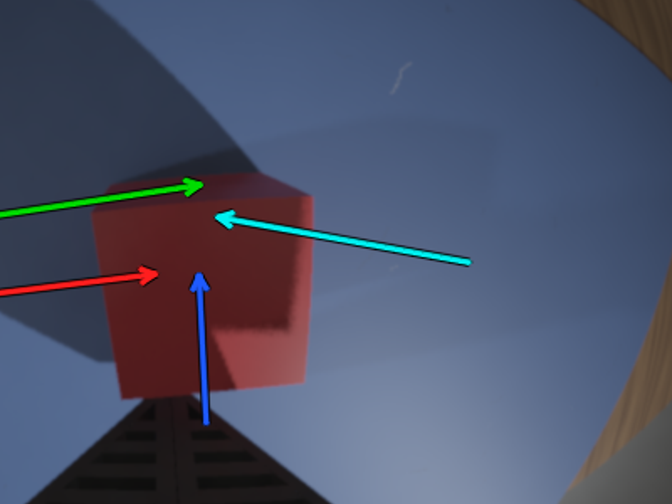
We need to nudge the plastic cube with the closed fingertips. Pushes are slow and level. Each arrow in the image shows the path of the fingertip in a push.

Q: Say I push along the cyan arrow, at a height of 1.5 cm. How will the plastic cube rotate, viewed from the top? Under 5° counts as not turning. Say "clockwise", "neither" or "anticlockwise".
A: anticlockwise

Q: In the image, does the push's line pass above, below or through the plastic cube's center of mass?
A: Above it

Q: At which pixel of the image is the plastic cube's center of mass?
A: (200, 271)

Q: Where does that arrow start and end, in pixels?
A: From (468, 262) to (218, 217)
